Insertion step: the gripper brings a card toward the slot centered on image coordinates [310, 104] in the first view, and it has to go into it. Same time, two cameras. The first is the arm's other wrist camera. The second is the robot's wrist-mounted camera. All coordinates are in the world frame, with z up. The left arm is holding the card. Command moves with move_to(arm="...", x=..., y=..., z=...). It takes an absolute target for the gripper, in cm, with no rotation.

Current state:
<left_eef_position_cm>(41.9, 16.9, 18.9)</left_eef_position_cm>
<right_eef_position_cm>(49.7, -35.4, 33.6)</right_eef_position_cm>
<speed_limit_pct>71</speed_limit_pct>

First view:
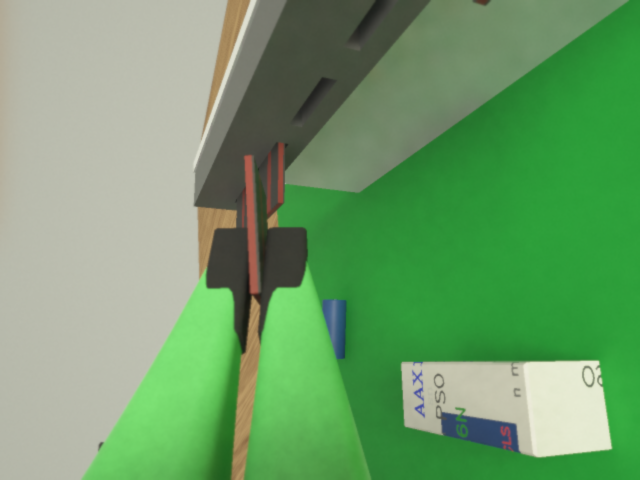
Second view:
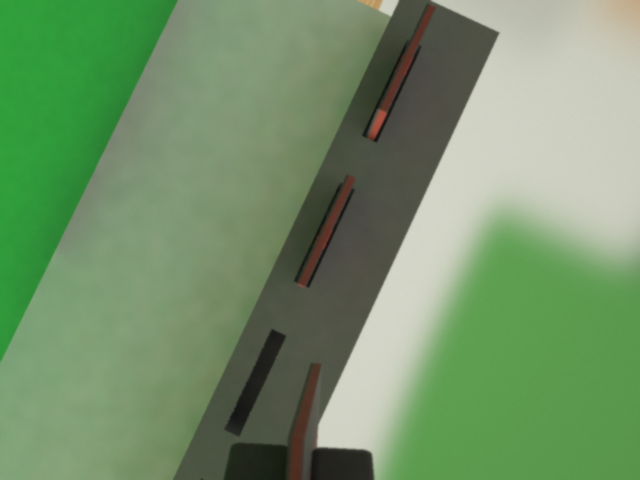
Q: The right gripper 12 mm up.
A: move_to(arm="right", x=49.7, y=-35.4, z=34.8)

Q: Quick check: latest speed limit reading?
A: 71%
